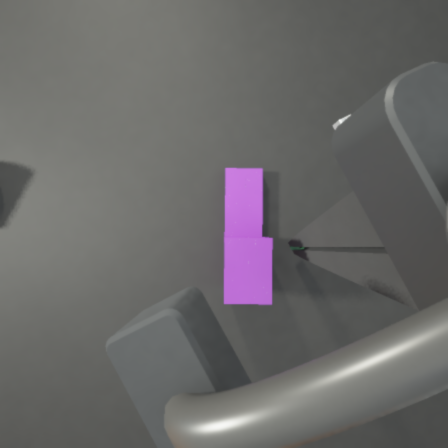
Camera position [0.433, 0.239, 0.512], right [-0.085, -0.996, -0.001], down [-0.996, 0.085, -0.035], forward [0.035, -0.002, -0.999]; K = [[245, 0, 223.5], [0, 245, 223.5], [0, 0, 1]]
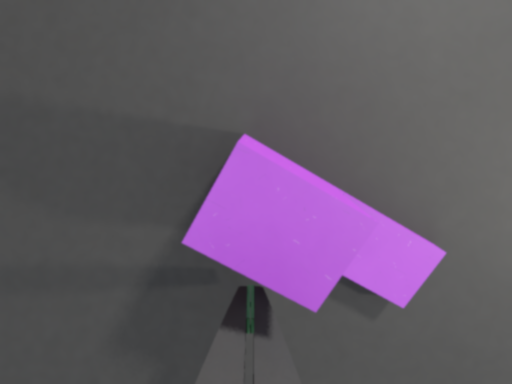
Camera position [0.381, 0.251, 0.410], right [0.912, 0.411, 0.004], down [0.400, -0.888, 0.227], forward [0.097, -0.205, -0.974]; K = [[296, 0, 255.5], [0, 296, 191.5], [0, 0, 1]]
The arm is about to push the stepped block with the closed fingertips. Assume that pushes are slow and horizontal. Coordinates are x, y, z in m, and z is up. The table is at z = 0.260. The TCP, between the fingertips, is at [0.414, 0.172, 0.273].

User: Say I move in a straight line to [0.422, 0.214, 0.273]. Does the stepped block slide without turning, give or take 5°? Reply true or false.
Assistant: false

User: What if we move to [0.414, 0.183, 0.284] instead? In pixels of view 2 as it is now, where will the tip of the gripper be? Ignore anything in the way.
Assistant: [259, 286]

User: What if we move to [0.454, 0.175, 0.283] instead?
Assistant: [325, 327]
